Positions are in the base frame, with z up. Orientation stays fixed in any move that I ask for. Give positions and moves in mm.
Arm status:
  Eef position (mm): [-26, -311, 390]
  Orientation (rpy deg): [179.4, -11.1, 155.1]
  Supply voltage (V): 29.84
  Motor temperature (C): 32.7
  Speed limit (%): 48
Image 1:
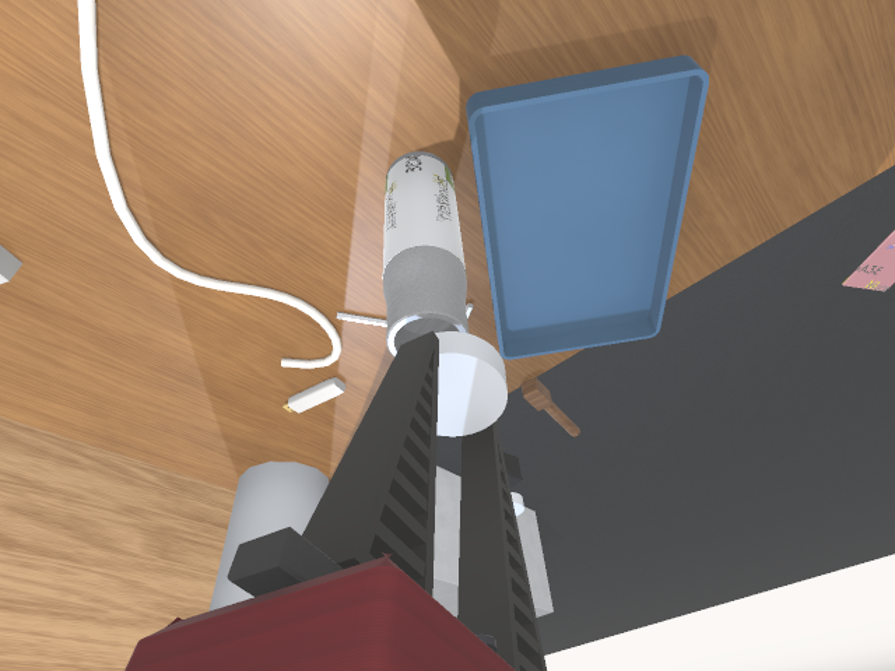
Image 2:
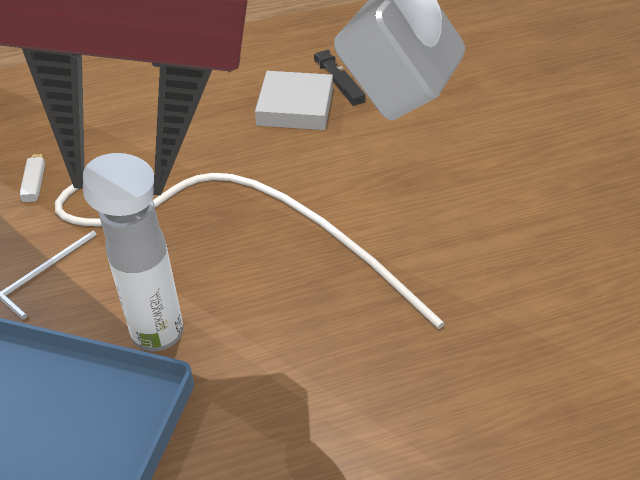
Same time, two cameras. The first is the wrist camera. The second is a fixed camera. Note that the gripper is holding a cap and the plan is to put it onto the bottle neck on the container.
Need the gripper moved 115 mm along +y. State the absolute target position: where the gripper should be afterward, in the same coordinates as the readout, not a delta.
[-26, -196, 390]
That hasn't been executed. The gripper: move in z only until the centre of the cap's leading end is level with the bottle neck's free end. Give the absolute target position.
[-26, -311, 371]
